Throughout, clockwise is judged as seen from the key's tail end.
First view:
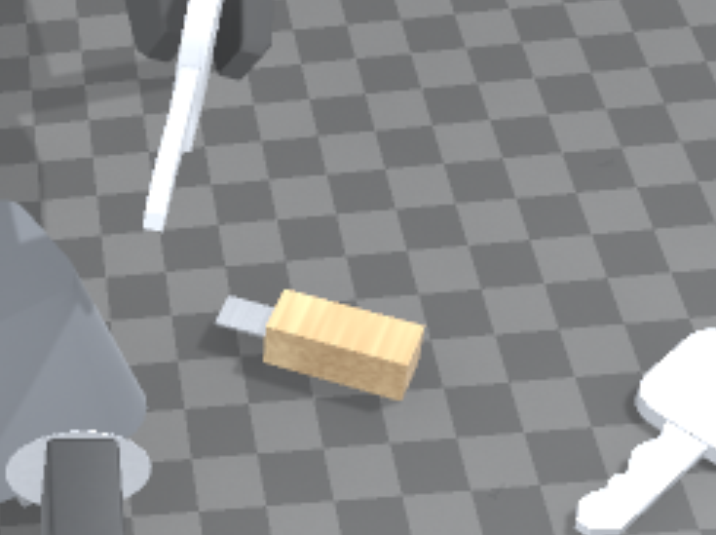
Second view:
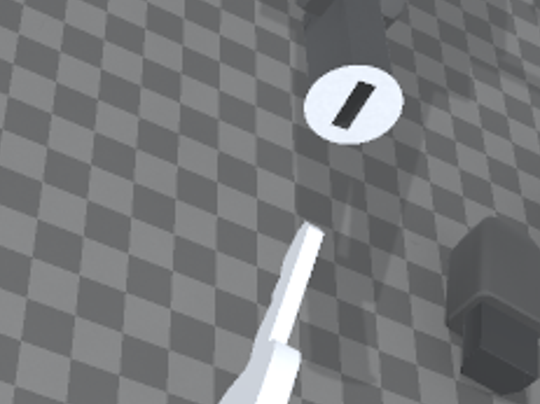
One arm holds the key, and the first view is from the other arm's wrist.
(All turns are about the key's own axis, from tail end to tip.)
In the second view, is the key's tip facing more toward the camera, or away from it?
away
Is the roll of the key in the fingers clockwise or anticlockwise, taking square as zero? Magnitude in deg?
clockwise, 19°
